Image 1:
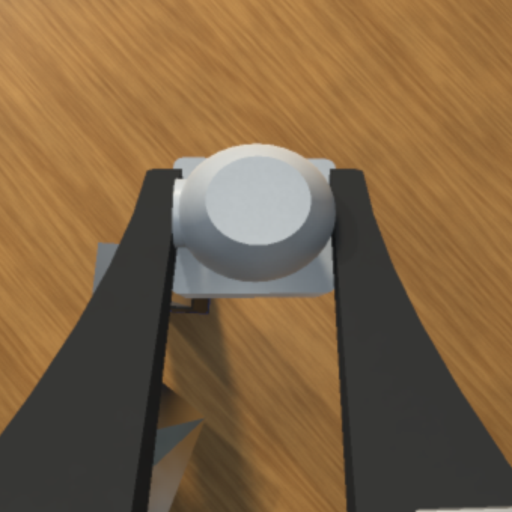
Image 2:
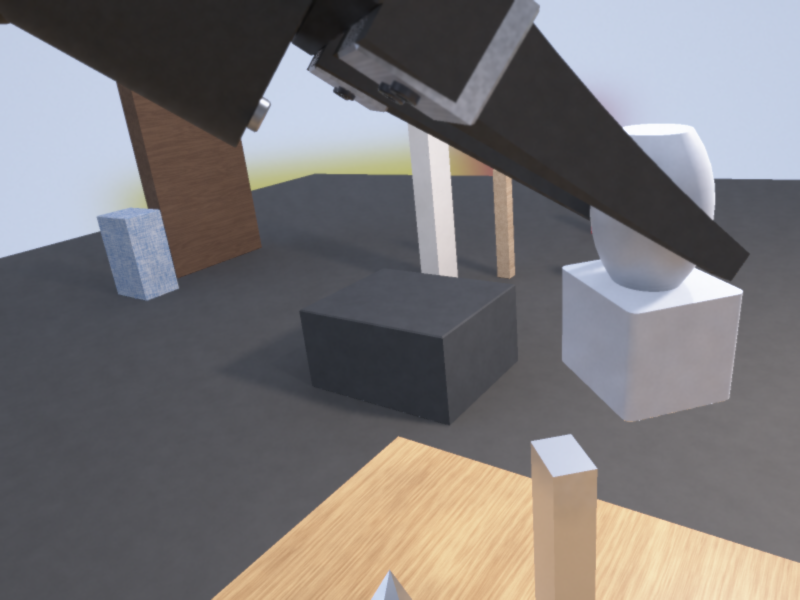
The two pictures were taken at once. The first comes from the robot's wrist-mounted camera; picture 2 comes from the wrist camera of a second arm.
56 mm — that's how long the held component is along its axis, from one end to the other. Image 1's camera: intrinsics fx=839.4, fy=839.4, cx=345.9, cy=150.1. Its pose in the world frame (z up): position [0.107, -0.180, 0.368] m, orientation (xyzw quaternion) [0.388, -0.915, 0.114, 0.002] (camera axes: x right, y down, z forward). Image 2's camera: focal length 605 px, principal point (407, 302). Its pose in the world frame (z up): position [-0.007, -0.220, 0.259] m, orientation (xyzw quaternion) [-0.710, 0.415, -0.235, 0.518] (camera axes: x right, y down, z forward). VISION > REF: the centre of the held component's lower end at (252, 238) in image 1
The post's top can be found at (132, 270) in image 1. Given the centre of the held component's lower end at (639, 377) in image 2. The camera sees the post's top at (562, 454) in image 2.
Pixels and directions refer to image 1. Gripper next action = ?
Twist the held component 4 deg clockwise, as seen from its tail end. Move the held component 31.2 mm left and 4.3 mm down in the image. Then slide it straight on.

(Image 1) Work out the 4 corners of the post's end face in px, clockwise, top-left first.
(98, 242), (171, 247), (166, 299), (92, 295)

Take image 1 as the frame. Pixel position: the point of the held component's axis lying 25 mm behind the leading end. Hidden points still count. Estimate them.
(254, 224)

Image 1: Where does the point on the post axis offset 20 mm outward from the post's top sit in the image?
(118, 265)

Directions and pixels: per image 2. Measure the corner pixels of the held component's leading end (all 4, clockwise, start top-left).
(559, 359), (649, 341), (733, 399), (626, 424)

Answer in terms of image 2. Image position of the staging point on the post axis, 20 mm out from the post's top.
(562, 396)

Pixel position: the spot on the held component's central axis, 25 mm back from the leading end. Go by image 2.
(645, 276)

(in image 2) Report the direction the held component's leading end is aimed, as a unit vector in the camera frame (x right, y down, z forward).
[0.09, 0.92, 0.38]

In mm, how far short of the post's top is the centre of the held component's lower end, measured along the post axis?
40.6 mm

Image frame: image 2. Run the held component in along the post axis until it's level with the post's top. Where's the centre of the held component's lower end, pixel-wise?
(633, 519)

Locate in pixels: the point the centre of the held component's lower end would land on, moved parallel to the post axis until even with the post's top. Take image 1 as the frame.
(255, 254)

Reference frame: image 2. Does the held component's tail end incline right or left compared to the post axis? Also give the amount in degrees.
1 deg right

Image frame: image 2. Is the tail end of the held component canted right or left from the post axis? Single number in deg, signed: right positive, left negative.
+1

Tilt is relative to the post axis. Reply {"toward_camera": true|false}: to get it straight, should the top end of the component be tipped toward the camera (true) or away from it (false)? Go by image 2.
{"toward_camera": false}

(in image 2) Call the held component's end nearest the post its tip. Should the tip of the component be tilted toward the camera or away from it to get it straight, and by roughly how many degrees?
Toward the camera, 2°
